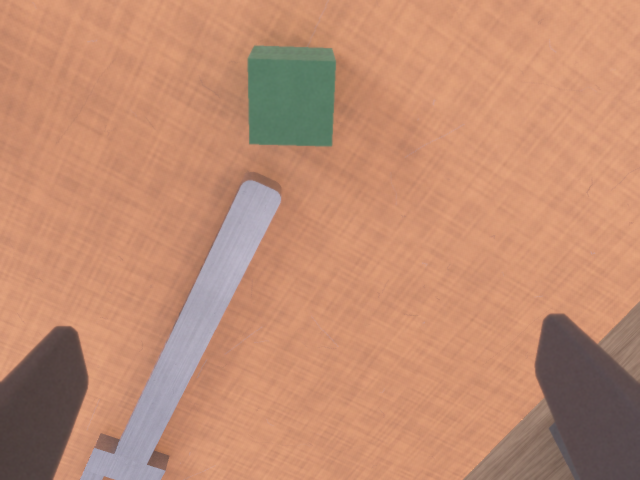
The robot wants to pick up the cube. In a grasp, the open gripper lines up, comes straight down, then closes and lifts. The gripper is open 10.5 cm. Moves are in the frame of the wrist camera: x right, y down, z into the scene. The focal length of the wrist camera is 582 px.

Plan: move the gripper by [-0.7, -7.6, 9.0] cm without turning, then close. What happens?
It's held firmly, and lifts cleanly.

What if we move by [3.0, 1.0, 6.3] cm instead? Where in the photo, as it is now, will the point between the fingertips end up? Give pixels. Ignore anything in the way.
[402, 344]

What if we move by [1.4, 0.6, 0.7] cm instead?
[370, 366]

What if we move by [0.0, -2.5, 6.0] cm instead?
[314, 241]

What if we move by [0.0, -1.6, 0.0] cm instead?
[312, 278]
